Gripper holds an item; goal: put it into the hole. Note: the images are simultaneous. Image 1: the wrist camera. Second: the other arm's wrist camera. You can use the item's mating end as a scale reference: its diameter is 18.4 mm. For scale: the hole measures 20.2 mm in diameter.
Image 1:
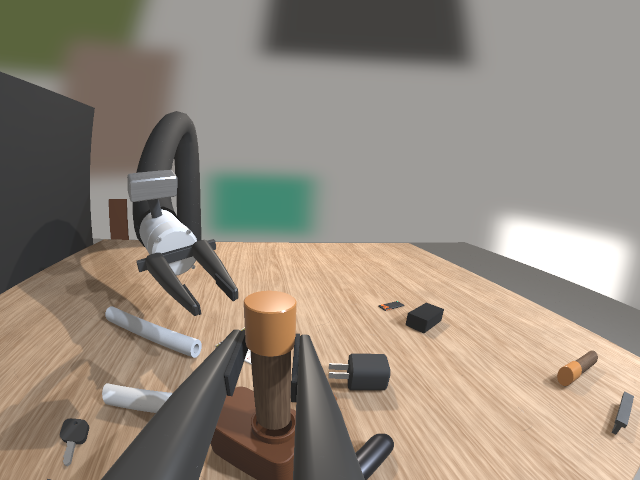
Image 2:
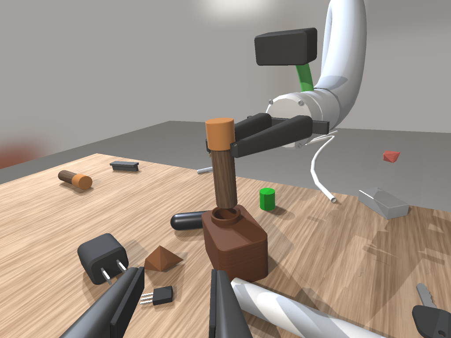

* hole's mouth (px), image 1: [273, 421]
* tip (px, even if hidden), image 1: [273, 419]
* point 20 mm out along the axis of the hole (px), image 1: [272, 397]
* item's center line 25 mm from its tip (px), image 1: [272, 387]
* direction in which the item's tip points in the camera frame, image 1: [-0.06, 0.98, 0.17]
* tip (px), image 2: [227, 204]
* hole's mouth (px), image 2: [225, 211]
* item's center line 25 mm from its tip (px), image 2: [224, 178]
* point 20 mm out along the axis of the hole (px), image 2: [223, 191]
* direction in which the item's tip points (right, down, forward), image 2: [0.08, 0.93, 0.36]
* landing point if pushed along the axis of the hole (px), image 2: [227, 210]
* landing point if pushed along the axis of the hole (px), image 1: [274, 425]

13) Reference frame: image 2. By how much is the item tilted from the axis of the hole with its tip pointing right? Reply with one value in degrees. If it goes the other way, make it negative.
0

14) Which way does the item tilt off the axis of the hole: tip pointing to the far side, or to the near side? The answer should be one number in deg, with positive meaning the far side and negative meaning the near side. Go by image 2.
0

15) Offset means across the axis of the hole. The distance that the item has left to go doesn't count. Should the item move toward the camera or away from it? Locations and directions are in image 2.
toward

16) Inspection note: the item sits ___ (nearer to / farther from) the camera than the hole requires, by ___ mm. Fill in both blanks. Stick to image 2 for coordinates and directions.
Farther from, 2.3 mm

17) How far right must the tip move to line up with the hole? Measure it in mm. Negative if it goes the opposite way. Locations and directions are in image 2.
-1.9

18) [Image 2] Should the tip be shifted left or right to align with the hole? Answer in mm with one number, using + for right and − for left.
-1.9

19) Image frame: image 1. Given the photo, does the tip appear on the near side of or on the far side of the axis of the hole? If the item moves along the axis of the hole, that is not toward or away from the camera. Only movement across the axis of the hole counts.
near side

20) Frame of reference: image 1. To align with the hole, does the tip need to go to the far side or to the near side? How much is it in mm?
3.0 mm to the far side
